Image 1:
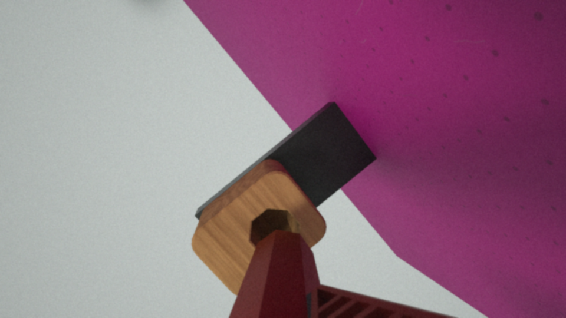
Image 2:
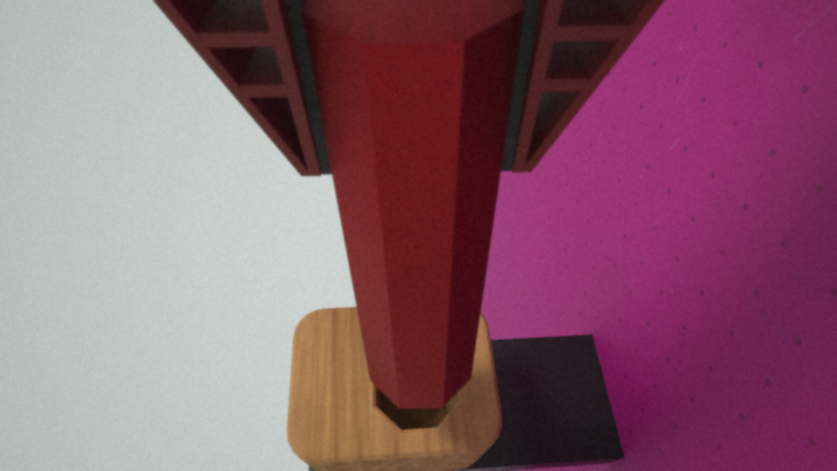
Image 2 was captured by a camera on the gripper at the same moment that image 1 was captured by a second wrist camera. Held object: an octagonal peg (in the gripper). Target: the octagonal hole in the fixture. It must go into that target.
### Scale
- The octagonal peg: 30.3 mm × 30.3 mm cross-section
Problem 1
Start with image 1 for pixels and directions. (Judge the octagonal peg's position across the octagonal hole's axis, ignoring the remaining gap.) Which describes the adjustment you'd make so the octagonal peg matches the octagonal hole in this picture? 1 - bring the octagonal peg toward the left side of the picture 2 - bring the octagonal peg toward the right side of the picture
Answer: 1
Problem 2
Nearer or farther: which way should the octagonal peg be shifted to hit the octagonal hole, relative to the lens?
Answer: Nearer
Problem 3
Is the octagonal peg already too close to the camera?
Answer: No
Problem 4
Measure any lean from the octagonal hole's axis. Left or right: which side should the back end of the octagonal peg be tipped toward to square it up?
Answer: Right
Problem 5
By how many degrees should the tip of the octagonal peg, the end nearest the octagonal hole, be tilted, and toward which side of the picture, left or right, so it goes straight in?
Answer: 6° to the left
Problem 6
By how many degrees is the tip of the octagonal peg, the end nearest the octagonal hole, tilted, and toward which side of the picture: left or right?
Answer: 6° to the right
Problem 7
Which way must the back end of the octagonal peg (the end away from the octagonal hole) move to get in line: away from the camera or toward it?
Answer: Away from the camera
